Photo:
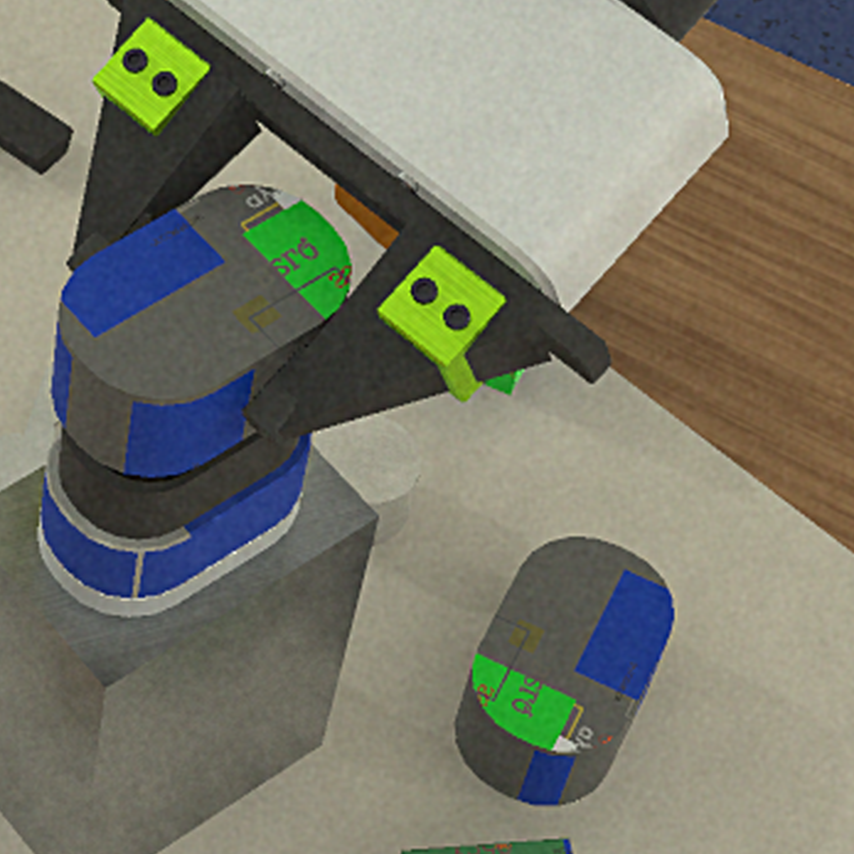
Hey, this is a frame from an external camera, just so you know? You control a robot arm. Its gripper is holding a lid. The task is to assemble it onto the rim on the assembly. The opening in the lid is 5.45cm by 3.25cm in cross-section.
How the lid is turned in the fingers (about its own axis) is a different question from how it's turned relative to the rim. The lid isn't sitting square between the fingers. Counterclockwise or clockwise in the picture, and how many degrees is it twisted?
Clockwise, 7°

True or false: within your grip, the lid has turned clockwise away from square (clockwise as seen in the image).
True

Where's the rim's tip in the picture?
(186, 400)

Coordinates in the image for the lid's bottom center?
(193, 369)

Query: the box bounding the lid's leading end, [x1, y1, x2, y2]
[52, 266, 333, 477]

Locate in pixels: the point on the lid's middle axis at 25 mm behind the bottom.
(205, 292)

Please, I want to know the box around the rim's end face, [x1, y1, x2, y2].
[64, 311, 308, 493]

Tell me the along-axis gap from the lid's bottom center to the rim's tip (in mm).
10.2 mm

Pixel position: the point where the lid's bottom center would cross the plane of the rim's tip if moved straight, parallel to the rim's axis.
(189, 399)

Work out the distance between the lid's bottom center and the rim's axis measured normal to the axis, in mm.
0.5 mm
